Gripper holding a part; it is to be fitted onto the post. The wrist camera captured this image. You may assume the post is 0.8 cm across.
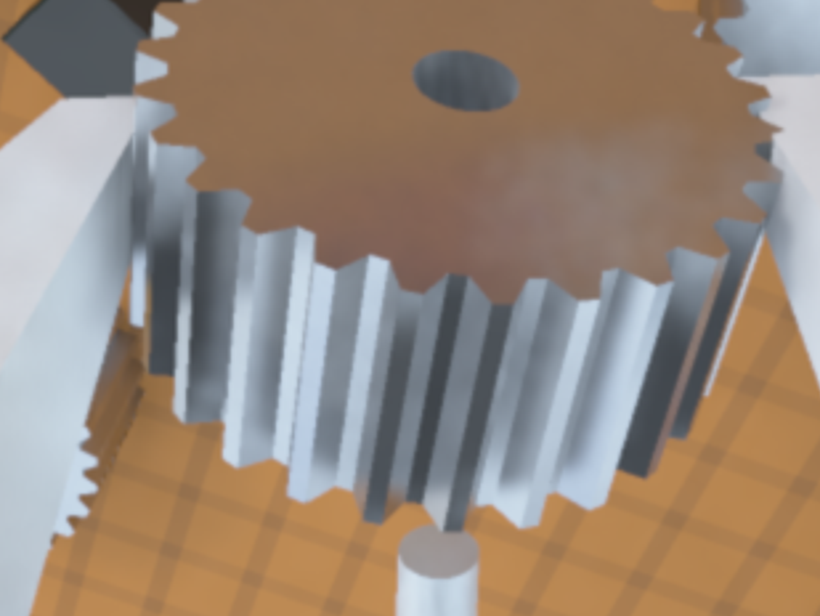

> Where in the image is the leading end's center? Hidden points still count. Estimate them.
[427, 295]
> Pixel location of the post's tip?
[438, 550]
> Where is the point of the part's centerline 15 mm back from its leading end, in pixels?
[450, 163]
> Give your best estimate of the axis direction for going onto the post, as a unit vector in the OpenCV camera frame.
[-0.03, 0.91, 0.40]
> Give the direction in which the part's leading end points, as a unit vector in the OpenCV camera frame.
[-0.14, 0.81, 0.57]
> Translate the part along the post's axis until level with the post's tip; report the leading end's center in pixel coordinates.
[420, 548]
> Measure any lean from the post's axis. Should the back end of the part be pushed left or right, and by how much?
Left, 7°
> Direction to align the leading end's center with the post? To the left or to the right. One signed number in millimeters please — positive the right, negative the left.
1.8
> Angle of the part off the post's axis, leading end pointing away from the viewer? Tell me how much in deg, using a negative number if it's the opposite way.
11
